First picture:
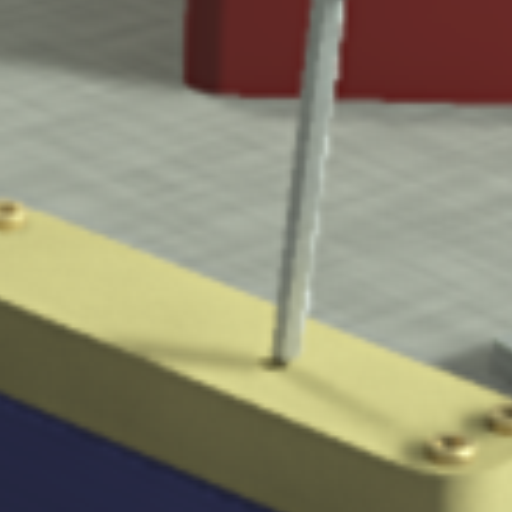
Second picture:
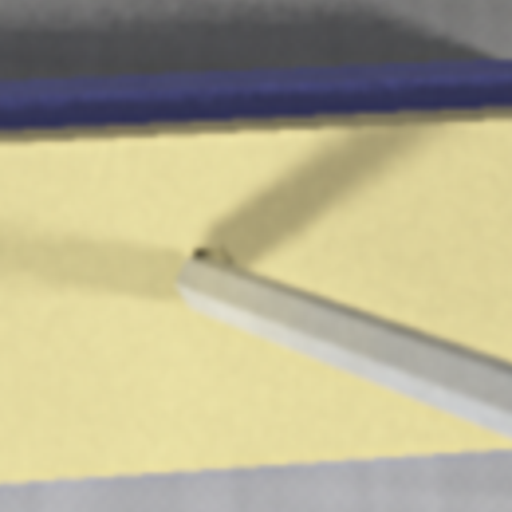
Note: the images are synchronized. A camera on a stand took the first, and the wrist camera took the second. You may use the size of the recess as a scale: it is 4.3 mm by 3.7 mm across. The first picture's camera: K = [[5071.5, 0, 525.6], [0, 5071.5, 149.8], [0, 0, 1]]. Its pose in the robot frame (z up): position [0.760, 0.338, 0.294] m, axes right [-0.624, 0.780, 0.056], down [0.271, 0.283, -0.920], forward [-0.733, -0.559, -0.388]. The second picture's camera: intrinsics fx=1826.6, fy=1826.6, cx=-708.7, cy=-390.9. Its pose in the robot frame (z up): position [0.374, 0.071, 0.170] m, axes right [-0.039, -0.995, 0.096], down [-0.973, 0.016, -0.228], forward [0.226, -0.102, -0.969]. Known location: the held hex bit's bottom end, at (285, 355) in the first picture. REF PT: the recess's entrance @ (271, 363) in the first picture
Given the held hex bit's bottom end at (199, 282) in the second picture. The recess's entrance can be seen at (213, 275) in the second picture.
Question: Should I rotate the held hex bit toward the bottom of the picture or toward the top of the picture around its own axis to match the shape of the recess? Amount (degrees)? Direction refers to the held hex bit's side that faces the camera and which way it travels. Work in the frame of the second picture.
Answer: down, 1°
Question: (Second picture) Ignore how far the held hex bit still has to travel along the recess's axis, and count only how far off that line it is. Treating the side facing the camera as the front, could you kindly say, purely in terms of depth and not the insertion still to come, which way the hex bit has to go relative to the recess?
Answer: Toward the back
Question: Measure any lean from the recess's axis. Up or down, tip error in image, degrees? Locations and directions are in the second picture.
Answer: Up 5°
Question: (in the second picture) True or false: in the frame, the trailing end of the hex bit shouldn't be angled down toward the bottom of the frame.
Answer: True
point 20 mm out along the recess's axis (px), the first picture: (277, 204)
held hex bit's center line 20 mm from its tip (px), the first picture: (305, 194)
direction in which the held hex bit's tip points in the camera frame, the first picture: [-0.13, 0.93, 0.35]
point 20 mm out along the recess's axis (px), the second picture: (410, 317)
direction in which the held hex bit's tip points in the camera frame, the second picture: [-0.07, 0.15, 0.99]
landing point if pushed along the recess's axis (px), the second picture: (186, 279)
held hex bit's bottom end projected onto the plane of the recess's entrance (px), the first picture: (285, 368)
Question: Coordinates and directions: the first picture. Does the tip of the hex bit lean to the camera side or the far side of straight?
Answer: It leans to the camera side, by 2°.
